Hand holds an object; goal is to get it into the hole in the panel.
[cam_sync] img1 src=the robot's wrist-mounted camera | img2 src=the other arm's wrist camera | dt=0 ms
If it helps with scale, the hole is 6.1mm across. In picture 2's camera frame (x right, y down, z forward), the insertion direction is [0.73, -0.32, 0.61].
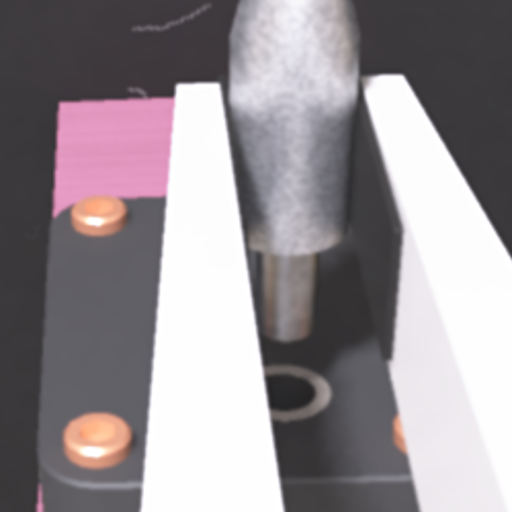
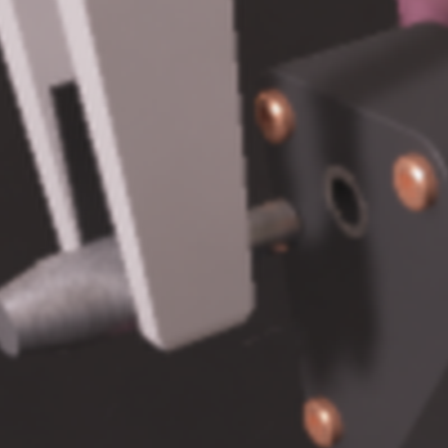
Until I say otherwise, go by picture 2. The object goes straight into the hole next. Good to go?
Yes. It's lined up and straight, so slide it straight in.
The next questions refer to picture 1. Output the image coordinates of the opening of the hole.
(283, 392)
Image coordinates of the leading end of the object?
(285, 331)
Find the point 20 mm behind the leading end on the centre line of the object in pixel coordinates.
(291, 129)
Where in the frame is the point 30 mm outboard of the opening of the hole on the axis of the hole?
(294, 93)
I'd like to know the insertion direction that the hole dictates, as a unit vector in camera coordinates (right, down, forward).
[0.07, 0.80, 0.60]
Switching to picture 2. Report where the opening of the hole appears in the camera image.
(345, 201)
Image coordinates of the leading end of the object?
(294, 220)
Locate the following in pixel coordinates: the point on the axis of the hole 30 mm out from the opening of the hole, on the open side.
(106, 287)
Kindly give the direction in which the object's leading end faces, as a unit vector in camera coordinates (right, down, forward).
[0.72, -0.33, 0.61]
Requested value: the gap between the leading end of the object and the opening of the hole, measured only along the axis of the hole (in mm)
6.8
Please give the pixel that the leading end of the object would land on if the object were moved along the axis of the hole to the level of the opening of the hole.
(345, 201)
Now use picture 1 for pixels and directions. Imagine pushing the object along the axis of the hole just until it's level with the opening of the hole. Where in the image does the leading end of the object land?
(283, 392)
